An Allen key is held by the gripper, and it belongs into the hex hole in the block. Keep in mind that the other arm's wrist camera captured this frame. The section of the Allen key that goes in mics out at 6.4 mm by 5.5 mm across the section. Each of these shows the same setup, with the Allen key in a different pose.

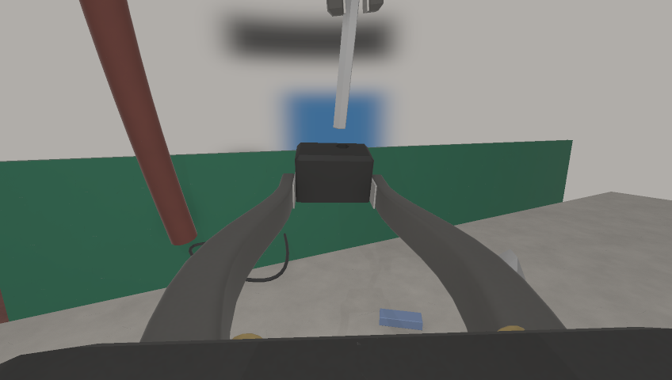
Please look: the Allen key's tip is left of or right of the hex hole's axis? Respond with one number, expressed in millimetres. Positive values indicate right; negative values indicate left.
-2
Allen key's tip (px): (339,127)

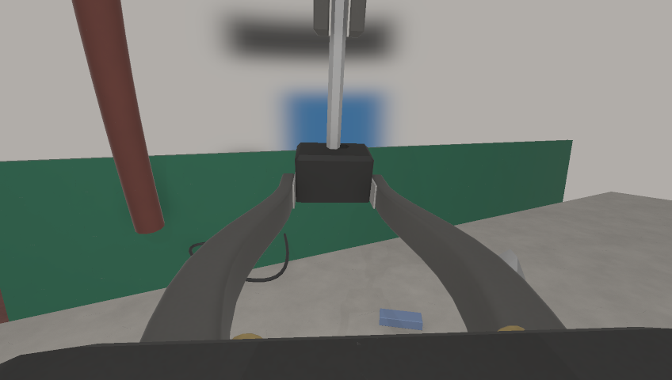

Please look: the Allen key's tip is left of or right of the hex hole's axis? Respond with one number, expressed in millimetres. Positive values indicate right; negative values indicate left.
-4
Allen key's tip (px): (333,147)

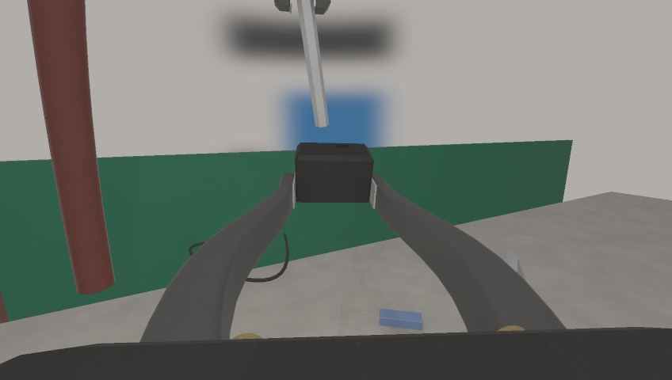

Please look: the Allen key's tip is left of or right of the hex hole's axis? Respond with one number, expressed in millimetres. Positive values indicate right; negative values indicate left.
-10
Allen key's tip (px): (322,126)

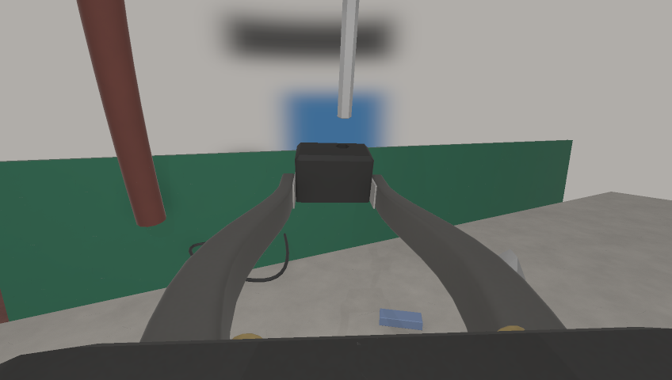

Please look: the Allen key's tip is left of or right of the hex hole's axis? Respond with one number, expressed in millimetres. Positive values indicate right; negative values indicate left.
0
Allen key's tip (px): (344,117)

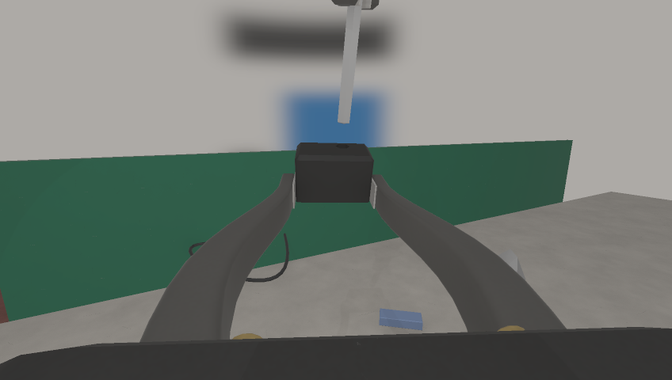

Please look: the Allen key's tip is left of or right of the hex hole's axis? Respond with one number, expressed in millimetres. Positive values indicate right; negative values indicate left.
0
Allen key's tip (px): (343,122)

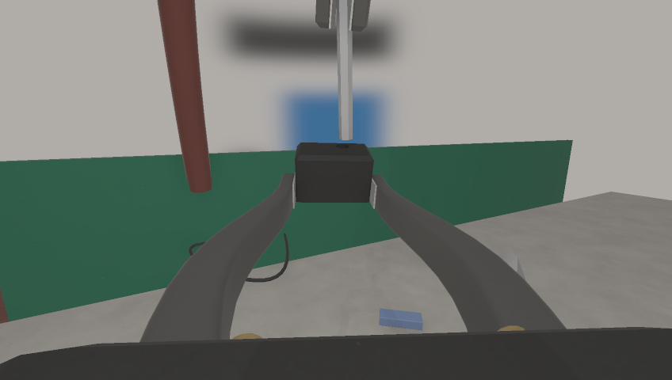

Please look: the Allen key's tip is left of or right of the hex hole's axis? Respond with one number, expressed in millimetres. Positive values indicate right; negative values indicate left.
1
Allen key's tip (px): (345,139)

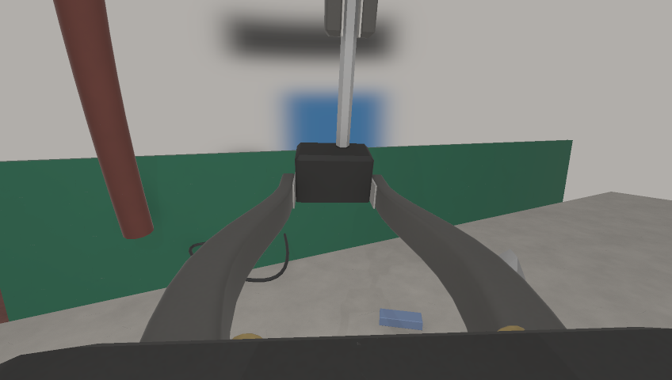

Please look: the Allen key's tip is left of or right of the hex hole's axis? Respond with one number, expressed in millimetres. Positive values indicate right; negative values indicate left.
0
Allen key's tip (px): (342,145)

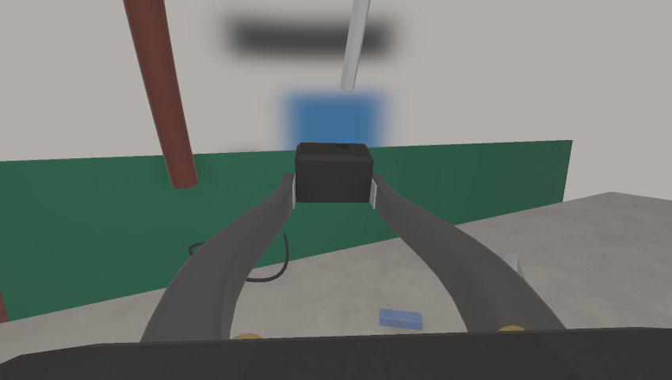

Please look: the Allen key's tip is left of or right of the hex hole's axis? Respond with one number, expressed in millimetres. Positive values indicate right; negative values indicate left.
0
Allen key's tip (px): (346,88)
